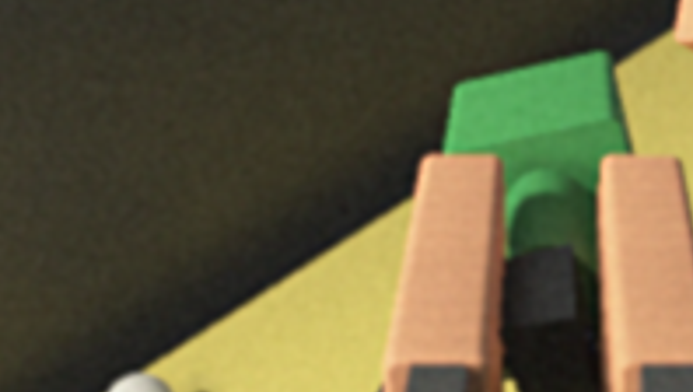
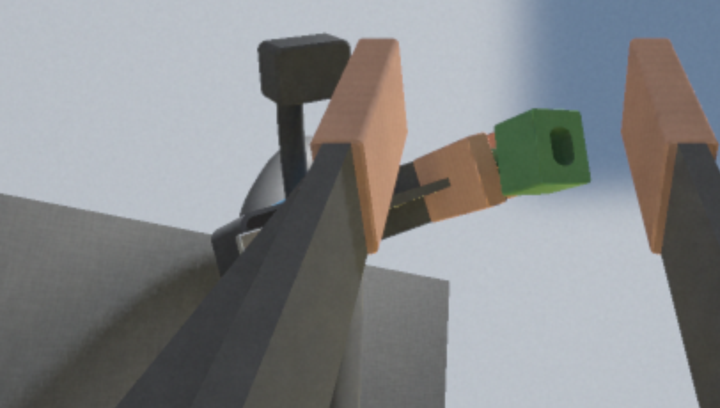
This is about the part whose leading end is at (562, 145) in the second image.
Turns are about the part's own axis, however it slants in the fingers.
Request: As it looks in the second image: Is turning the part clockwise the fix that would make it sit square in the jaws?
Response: No
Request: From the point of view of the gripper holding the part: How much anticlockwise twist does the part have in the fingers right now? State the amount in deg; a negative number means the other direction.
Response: 14
